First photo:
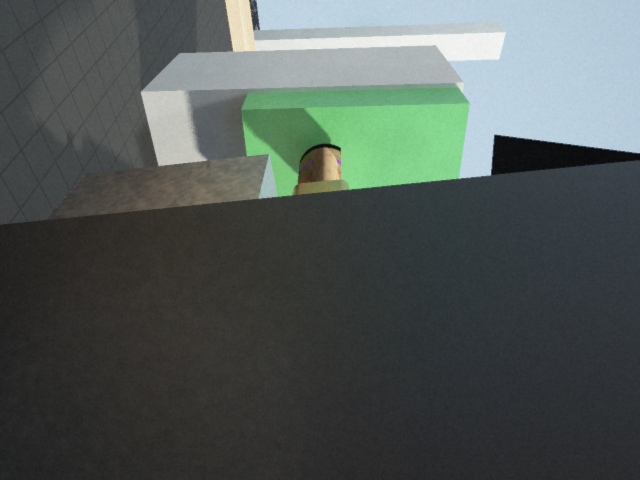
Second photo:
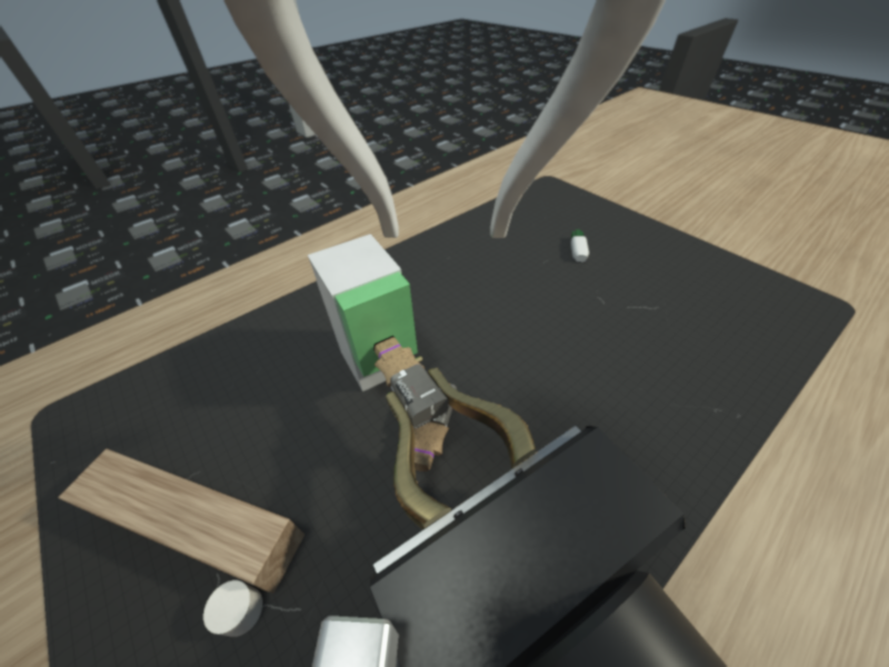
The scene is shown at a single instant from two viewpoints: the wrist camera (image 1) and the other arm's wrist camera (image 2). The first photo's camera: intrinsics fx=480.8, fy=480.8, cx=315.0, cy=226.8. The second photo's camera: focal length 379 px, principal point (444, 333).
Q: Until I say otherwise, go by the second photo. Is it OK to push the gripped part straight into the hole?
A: Yes. It's lined up and straight, so guide it straight in.
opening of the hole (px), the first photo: (325, 168)
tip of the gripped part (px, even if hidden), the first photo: (325, 170)
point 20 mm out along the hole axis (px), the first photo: (325, 201)
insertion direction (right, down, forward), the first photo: [0.02, -0.56, 0.83]
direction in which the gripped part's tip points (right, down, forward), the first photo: [0.02, -0.56, 0.83]
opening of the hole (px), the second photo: (384, 343)
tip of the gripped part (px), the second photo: (385, 345)
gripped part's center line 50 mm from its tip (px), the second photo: (421, 399)
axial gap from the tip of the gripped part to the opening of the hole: 2 mm
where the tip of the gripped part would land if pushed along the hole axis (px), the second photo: (384, 343)
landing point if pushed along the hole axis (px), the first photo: (325, 168)

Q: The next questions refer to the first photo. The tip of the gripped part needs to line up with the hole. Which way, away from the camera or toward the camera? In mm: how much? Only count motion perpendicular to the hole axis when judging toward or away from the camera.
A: 0 mm
